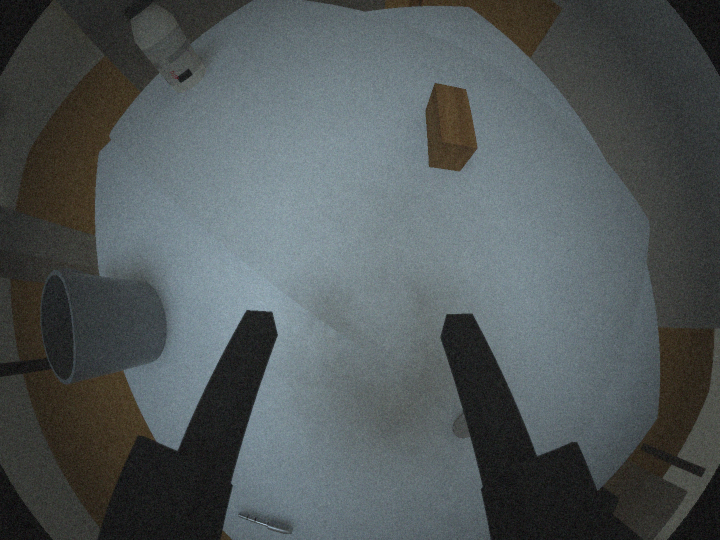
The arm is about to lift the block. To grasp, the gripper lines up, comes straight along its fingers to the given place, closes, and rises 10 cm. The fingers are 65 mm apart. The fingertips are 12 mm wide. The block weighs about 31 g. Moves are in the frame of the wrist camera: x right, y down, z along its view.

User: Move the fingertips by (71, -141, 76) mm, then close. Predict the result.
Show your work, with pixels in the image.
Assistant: Open fingertips: (409, 114) and (484, 125)
Their height above the table: 11 mm
Way in: clear.
The fingers overlap it by 34 mm from their tips.
Width at the pads: 25 mm
Once gripped, the pads press on it head-on.
Weight: about 31 g
Center of mass: (448, 126)
The pads can hold that.
Answer: It's held firmly, and lifts cleanly.
